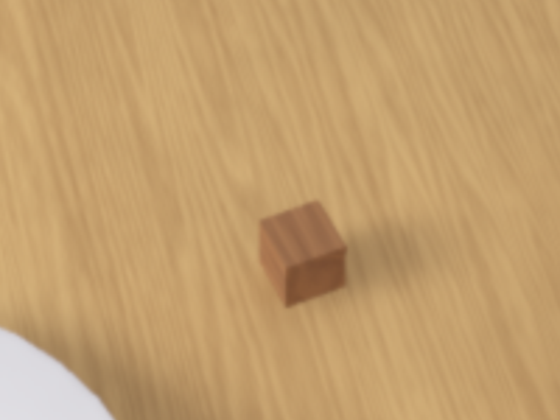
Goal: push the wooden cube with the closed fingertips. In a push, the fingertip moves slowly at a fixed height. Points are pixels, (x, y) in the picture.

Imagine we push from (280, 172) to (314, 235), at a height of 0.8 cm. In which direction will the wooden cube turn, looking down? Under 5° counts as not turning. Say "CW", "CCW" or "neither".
CW
